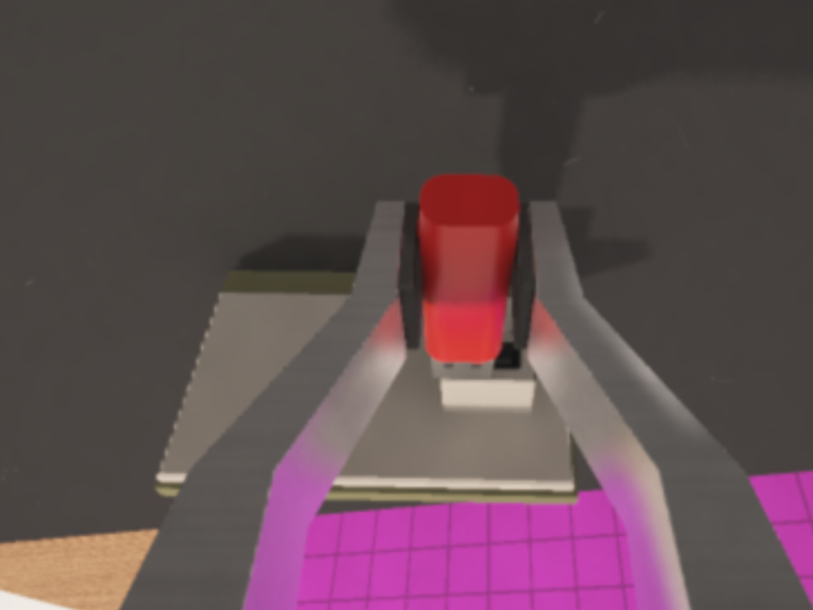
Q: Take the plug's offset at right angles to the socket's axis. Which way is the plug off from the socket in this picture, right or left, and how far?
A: Left, 5.3 mm
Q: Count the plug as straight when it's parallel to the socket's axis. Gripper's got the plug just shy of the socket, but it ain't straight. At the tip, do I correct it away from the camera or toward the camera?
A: Toward
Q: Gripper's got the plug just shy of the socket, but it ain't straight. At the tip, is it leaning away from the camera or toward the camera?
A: Away
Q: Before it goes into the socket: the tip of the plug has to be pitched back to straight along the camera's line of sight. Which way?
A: Toward the lens
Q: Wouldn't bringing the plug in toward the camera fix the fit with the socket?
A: No
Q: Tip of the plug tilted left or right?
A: Left
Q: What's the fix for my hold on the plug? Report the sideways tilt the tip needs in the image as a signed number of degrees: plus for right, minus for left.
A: 2°
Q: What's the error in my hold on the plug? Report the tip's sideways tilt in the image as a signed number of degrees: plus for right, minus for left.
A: -2°
